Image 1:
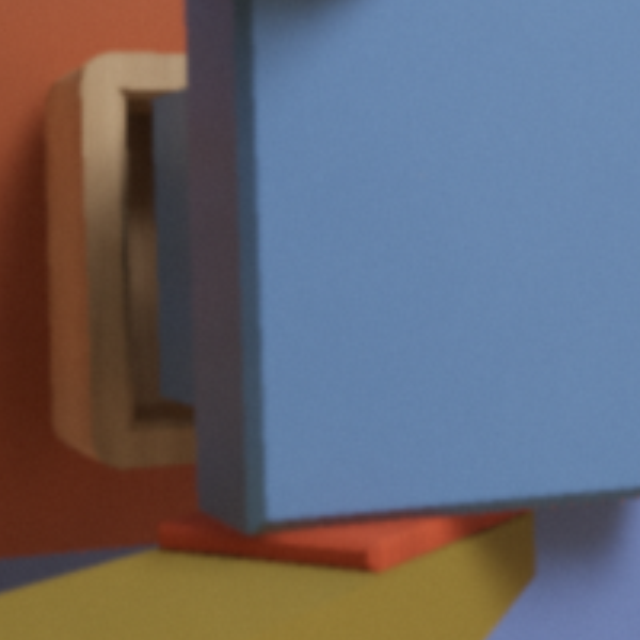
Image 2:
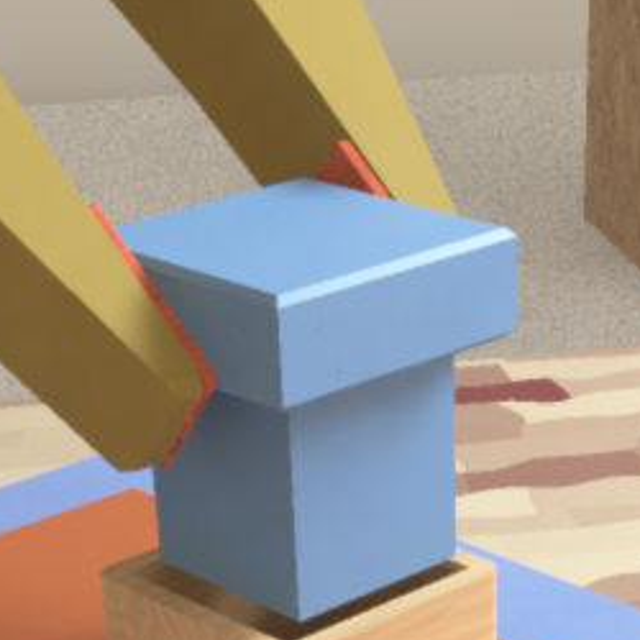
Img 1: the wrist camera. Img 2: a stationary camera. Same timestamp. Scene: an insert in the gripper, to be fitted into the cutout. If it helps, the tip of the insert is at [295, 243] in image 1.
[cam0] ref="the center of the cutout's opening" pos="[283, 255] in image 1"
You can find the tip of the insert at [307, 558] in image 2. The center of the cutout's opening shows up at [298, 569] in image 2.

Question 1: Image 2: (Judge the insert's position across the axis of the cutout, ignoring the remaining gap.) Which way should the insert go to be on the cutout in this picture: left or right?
left
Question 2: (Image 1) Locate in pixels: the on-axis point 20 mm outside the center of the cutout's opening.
[365, 253]
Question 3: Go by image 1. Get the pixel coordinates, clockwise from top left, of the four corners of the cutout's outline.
[126, 97], [421, 99], [431, 402], [135, 422]
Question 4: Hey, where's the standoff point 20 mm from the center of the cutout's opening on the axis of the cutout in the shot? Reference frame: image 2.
[291, 420]
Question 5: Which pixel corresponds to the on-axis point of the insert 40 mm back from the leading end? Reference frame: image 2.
[292, 246]
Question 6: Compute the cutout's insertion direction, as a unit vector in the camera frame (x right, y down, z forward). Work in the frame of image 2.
[0.02, 0.86, 0.51]
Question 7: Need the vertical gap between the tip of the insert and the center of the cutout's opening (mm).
1 mm
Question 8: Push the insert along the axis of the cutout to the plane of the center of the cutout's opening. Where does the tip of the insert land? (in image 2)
[308, 568]
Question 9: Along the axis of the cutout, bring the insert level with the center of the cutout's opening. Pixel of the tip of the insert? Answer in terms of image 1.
[290, 243]
